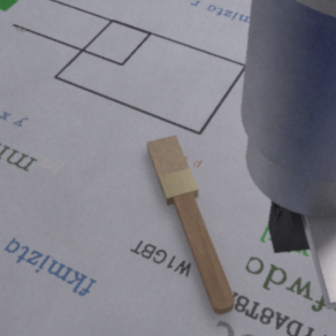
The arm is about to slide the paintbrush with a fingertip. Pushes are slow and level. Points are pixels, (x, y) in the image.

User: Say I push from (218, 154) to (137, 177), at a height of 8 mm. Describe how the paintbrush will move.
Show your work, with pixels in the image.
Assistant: In the image, it goes mostly left.
The center of mass is at (186, 206).
The push's line passes above the center of mass.
Pushing left, above the center of mass, turns it counterclockwise.
Answer: It slides, and turns counterclockwise by about 30° (seen from above).
